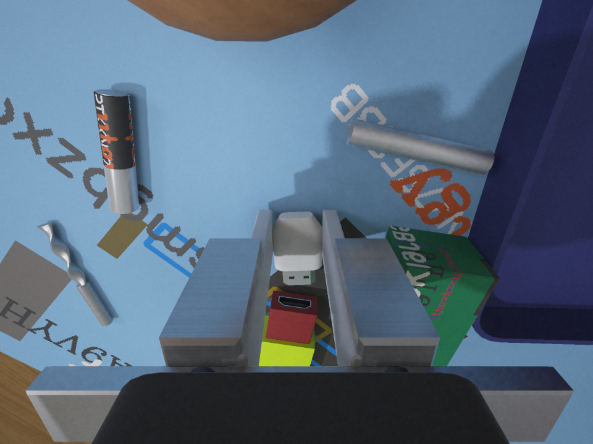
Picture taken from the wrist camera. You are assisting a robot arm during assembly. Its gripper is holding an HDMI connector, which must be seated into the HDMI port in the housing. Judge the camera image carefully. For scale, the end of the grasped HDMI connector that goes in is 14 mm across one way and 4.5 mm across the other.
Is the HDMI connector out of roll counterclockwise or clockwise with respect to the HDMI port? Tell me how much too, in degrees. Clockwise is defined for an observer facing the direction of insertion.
counterclockwise, 2°
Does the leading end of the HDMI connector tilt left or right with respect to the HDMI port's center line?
right
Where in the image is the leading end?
[299, 281]
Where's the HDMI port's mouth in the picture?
[294, 302]
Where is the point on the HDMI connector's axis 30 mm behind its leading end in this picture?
[296, 222]
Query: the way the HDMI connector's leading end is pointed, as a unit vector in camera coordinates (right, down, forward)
[0.04, 0.88, 0.48]
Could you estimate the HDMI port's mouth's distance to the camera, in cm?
14.8 cm
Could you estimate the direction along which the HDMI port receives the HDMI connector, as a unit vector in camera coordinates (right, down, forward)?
[-0.16, 0.85, 0.50]
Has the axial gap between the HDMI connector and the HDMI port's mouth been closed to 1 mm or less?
no
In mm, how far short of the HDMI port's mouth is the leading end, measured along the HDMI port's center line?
12.5 mm
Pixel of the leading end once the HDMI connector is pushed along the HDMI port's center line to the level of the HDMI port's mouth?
[294, 302]
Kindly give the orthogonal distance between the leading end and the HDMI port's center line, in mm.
0.1 mm
